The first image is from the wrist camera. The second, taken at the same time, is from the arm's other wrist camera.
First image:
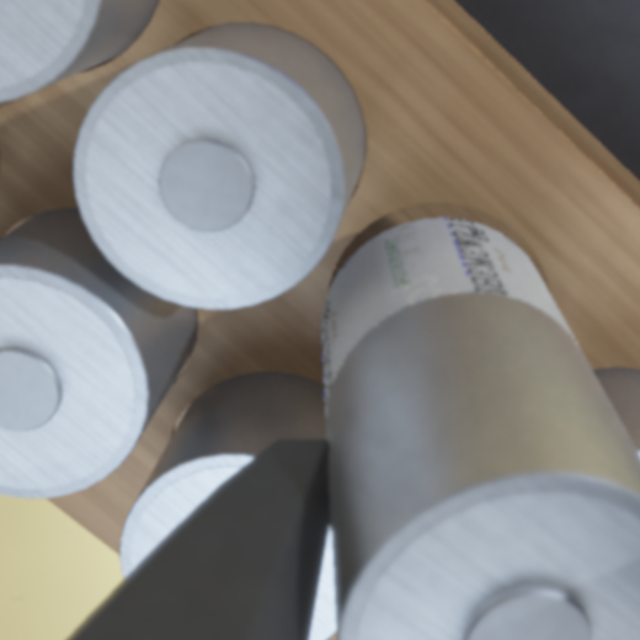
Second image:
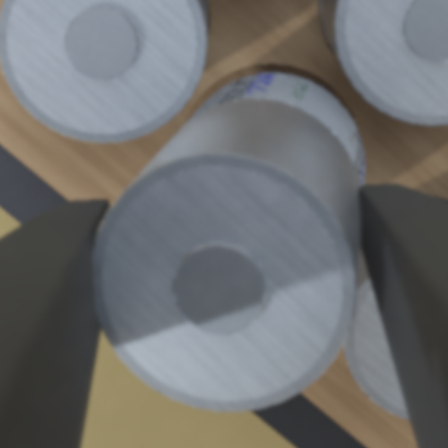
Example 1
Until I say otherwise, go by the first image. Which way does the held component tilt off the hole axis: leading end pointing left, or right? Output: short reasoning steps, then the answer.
Leading end at (436, 323)
50 mm back along its center line: (501, 552)
If it were straight, that would be at (420, 530)
The difference has a component of 83.7 px right
At about 10.25 px/mm, that's 83.7 / 10.25 = 8.2 mm
Its back end leans asin(8.2 / 50) = 9° that way, so its leading end points left
Answer: Left

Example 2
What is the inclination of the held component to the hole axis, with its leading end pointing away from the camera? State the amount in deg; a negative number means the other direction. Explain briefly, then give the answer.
Leading end at (436, 323)
50 mm back along its center line: (501, 552)
If it were straight, that would be at (420, 530)
The difference has a component of 21.0 px away from the camera
At about 8.93 px/mm, that's 21.0 / 8.93 = 2.4 mm
Its back end leans asin(2.4 / 50) = 3° that way, so its leading end points towards the camera
Answer: -3
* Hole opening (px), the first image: (438, 310)
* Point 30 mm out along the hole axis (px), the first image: (431, 406)
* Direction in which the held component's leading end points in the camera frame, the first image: [-0.15, -0.32, 0.94]
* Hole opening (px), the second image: (270, 152)
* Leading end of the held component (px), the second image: (273, 163)
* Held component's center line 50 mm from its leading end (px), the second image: (233, 255)
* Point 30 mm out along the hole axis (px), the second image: (280, 208)
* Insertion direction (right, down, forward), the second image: [-0.04, -0.20, 0.98]
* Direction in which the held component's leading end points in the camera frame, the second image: [0.12, -0.15, 0.98]
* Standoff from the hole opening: 5.6 mm
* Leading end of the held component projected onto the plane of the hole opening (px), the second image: (271, 154)
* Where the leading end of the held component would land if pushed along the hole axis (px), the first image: (437, 308)
